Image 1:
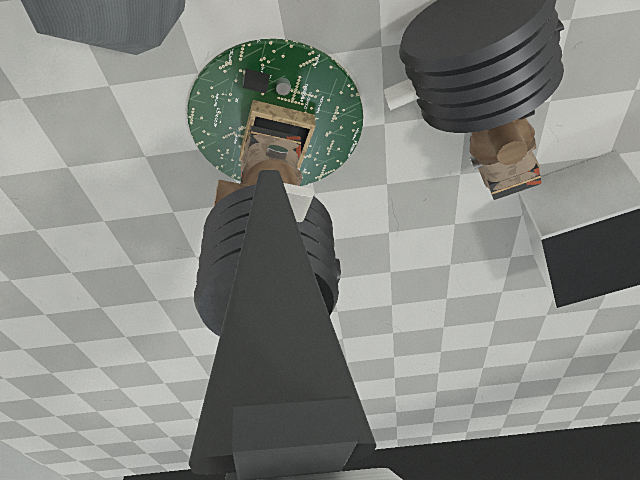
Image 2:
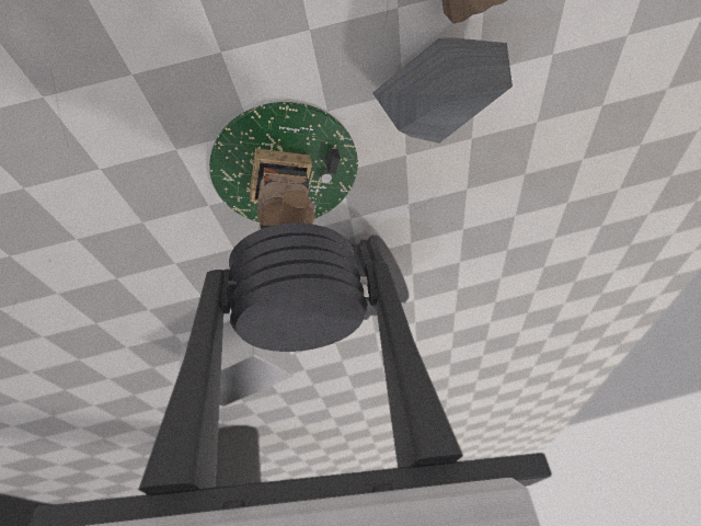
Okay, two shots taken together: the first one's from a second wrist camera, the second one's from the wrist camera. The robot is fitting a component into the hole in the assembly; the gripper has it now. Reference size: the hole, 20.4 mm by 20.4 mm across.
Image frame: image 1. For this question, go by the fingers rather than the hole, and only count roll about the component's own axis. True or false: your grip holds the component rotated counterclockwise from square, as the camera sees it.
False
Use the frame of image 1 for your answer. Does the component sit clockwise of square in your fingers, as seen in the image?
Yes
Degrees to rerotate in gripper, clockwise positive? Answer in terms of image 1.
-12°
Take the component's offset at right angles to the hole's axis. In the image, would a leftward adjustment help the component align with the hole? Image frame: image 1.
No
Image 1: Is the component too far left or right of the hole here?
left
